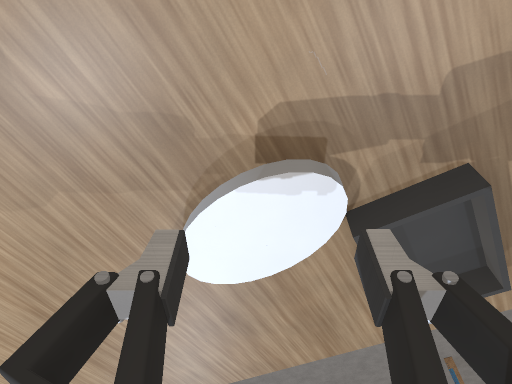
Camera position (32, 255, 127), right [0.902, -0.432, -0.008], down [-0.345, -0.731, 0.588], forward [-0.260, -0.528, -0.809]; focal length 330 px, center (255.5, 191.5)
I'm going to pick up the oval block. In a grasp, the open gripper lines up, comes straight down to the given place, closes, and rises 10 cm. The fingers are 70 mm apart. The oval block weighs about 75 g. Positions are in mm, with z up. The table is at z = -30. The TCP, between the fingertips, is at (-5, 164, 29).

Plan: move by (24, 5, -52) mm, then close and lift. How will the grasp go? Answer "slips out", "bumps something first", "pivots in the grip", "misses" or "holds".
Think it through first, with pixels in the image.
Open fingertips: (238, 151) and (375, 150)
Their height above the table: 8 mm
Way in: clear.
Between the pads: nothing. They close 1 mm to the side of it.
Answer: misses
